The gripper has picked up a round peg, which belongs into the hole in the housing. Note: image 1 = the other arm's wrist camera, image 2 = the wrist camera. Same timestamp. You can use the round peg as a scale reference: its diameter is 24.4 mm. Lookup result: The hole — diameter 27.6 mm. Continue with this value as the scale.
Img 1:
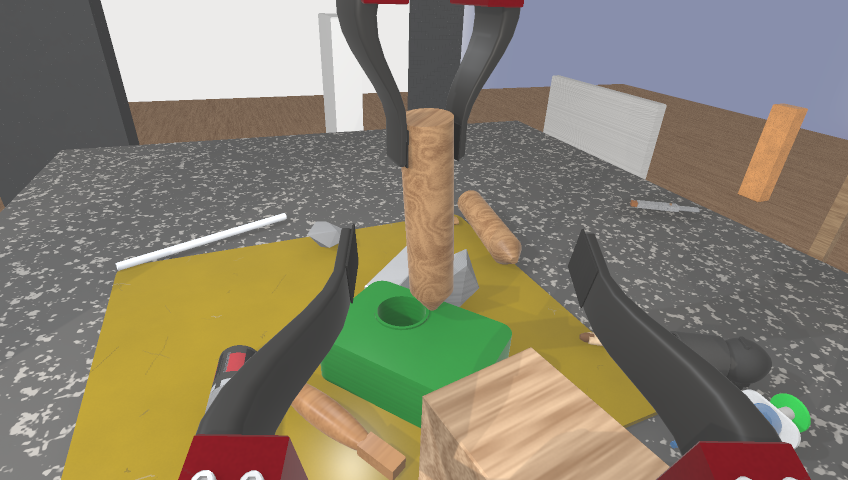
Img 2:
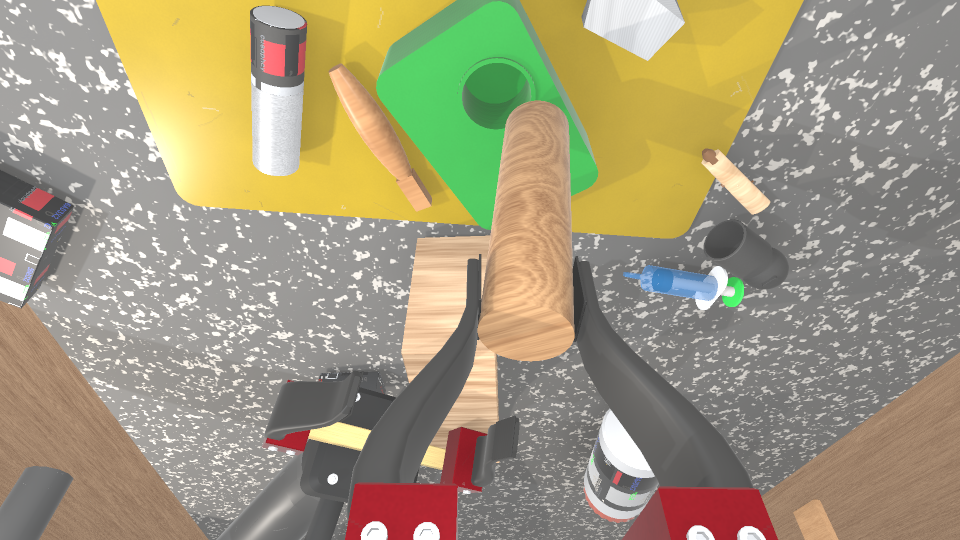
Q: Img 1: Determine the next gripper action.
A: Tilt the round peg's rear end 4 degrees right and 5 degrees away from the camera, pivoting on its tip. Move the round peg 17.2 mm left and 3.7 mm toward the camera. Then push it straight in.
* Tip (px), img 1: (432, 306)
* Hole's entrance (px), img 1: (401, 310)
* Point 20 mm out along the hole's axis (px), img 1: (402, 281)
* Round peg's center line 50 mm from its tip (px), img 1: (429, 233)
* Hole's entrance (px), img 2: (496, 97)
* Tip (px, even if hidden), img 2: (537, 110)
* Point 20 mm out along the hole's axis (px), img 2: (497, 122)
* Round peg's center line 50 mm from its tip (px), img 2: (533, 186)
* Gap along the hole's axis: 0.5 mm
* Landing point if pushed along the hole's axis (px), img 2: (537, 110)
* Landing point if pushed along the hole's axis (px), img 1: (432, 307)
